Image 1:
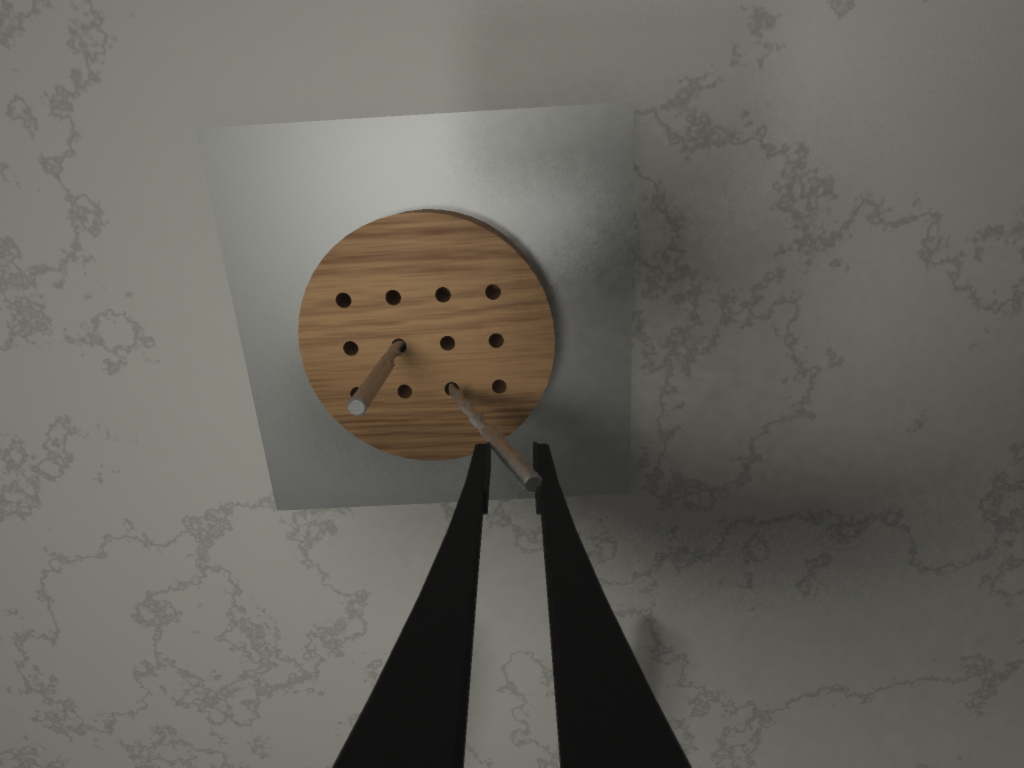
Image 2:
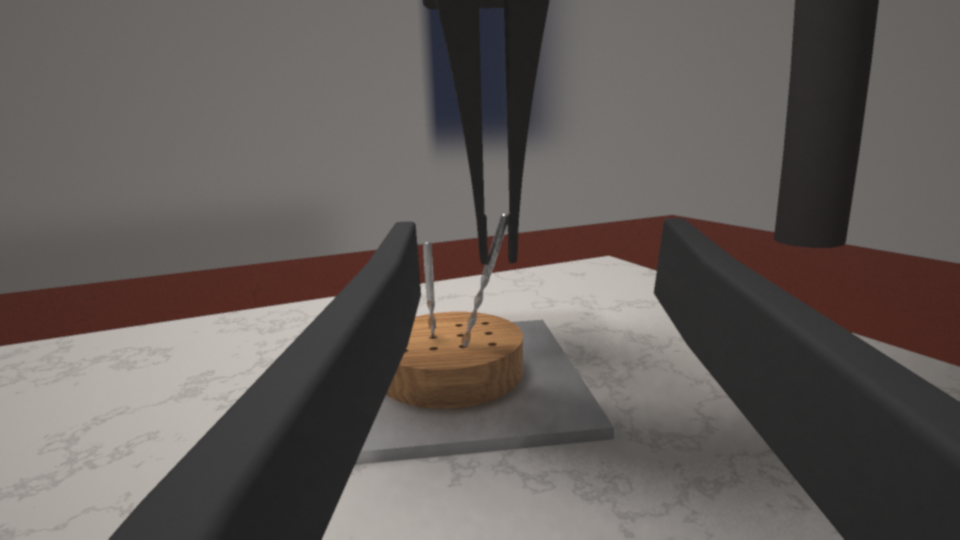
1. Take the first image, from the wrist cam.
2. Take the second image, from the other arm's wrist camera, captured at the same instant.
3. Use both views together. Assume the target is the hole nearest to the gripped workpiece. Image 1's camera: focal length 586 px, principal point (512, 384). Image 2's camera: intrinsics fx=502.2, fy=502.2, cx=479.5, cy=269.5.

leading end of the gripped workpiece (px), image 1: (453, 388)
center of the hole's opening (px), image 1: (451, 389)
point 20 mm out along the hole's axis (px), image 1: (444, 414)
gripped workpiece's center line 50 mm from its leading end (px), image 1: (509, 456)
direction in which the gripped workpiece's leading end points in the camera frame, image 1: [-0.33, -0.28, 0.90]
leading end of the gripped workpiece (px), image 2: (464, 345)
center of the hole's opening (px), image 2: (463, 346)
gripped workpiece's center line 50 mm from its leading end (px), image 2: (496, 244)
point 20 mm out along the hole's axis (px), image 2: (461, 306)
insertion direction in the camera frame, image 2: [0.03, 0.97, 0.26]
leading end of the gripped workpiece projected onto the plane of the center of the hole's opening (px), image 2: (464, 346)
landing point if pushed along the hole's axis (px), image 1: (453, 388)

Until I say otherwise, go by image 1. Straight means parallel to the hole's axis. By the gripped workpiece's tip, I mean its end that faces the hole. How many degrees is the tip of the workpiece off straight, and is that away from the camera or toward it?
7.6°, away from the camera

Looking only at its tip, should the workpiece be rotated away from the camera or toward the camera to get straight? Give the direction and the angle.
Toward the camera, 7.6°

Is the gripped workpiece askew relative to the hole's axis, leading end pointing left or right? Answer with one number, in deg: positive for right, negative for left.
-17.9

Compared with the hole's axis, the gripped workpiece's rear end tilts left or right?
right

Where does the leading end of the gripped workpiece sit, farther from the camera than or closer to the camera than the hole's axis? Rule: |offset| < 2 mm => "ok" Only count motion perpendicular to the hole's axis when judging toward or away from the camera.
ok

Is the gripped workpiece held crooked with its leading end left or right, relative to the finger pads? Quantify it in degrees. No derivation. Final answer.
left, 19.3°
